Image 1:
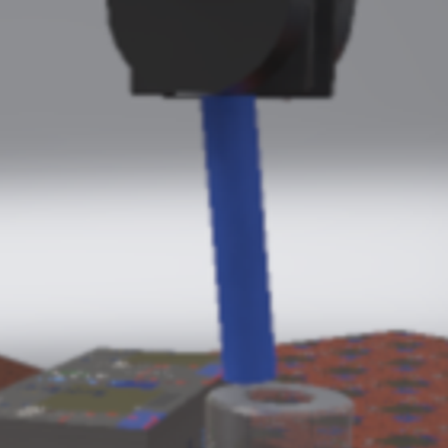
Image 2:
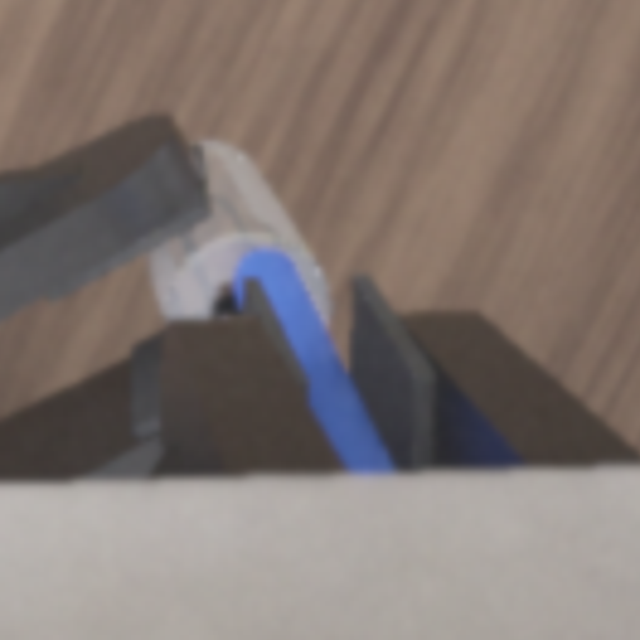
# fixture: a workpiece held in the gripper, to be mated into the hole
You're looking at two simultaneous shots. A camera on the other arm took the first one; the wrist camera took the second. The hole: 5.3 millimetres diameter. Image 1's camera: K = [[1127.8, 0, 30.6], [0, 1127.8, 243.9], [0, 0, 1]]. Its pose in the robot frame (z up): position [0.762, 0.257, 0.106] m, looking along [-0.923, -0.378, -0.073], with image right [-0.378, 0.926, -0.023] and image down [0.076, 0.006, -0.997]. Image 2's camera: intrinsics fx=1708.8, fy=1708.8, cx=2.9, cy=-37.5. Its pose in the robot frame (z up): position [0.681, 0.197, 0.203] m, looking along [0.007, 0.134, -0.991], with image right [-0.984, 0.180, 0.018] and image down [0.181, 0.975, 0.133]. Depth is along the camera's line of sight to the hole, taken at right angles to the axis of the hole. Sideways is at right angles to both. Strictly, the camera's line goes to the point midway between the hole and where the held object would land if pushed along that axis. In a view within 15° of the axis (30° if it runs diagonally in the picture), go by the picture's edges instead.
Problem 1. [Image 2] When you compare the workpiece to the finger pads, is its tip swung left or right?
Right
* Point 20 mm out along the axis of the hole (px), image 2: [306, 433]
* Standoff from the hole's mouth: 1.0 mm
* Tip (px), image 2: [266, 279]
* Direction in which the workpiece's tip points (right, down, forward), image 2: [0.04, -0.08, 1.00]
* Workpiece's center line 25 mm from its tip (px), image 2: [315, 399]
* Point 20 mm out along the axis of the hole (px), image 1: [283, 152]
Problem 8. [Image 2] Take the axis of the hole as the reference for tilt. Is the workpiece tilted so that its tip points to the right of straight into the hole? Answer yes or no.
yes
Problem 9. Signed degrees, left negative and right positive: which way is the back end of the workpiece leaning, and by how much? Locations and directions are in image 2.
-2°
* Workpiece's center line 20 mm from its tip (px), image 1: [231, 142]
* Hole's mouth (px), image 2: [250, 313]
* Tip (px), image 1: [250, 379]
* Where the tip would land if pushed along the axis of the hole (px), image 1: [250, 390]
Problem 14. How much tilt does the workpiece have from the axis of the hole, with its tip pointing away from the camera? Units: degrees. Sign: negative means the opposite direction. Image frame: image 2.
5
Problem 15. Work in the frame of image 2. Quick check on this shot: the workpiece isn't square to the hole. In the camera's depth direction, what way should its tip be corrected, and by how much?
Toward the camera, 5°
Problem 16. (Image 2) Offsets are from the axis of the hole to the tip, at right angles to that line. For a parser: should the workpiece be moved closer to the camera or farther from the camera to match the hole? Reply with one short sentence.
It should be moved farther from the camera.
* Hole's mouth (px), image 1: [279, 396]
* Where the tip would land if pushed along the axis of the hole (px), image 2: [263, 274]
